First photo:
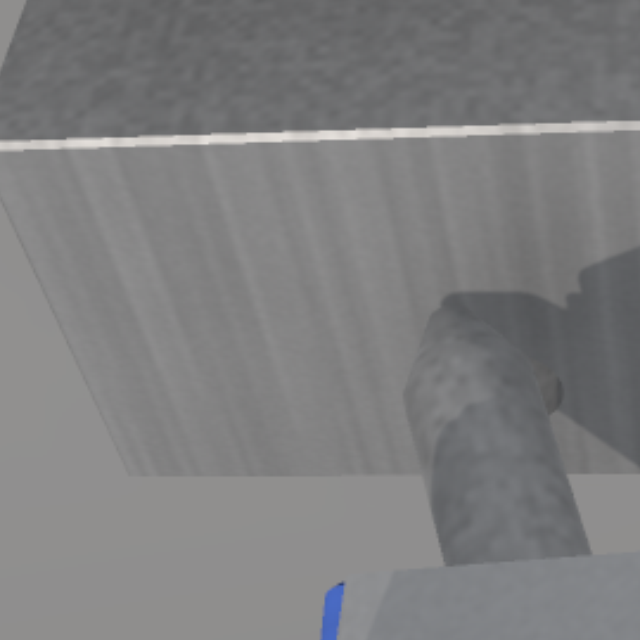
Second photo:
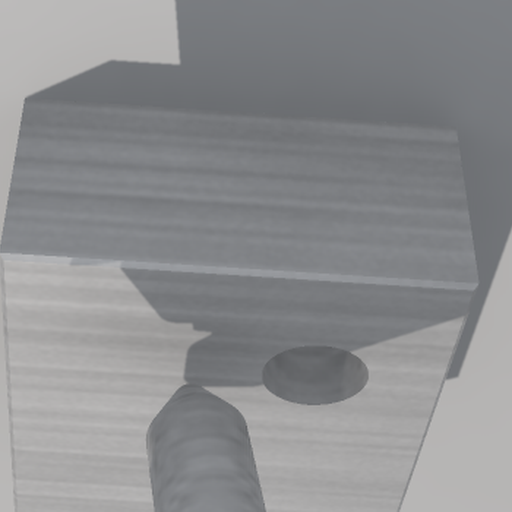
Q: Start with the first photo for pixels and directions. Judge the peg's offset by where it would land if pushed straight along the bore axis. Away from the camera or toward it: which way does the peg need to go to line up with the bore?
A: away
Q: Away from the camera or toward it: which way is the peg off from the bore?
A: toward
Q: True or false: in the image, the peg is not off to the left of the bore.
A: False
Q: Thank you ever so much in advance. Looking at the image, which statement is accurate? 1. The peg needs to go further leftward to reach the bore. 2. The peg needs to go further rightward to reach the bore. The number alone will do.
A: 2
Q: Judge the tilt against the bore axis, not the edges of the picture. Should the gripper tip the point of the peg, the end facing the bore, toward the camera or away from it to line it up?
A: Away from it
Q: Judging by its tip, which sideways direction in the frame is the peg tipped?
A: Left
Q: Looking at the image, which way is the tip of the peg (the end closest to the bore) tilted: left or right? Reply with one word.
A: left
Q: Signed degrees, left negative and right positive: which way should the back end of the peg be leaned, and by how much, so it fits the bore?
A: -18°
